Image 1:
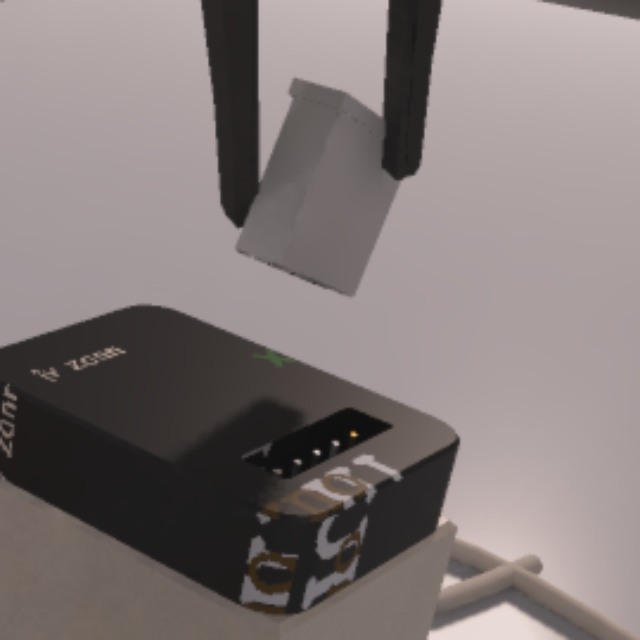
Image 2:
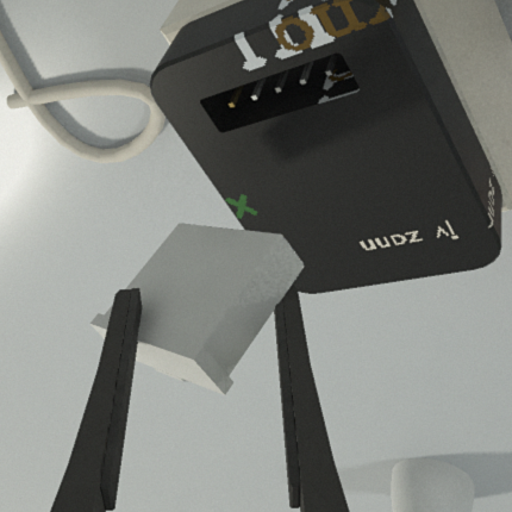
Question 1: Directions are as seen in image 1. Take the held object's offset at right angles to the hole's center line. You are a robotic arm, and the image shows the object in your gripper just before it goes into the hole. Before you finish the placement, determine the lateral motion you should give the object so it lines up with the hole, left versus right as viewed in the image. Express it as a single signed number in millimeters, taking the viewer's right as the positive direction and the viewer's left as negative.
+6.9 mm
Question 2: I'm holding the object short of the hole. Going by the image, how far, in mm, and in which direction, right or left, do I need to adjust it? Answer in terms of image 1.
6.9 mm, right
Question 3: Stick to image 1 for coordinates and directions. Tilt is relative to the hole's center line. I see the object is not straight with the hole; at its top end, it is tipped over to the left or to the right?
It is tipped to the right.
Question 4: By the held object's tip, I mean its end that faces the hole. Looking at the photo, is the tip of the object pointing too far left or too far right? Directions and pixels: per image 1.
It's pointing too far left.
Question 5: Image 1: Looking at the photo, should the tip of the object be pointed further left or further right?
It should be pointed further right.
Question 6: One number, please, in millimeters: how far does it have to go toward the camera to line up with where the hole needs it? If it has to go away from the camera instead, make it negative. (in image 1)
+15.6 mm
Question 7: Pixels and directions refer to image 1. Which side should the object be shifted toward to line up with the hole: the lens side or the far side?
the lens side
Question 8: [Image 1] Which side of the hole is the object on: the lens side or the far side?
the far side
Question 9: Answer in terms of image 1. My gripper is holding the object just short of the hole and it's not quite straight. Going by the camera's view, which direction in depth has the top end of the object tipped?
Away from the camera
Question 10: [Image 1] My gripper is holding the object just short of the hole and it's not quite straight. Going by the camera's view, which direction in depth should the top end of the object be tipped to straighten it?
Toward the camera
